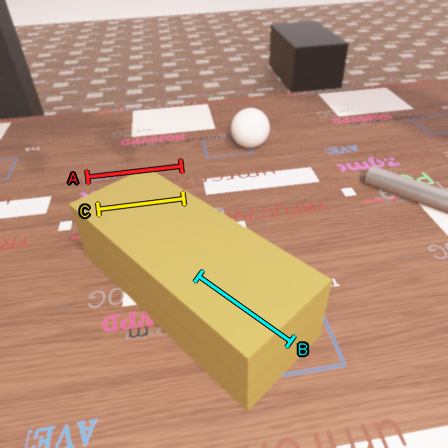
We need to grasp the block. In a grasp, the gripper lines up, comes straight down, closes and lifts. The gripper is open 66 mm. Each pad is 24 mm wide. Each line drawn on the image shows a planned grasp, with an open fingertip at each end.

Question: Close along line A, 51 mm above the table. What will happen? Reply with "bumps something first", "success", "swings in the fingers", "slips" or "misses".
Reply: misses
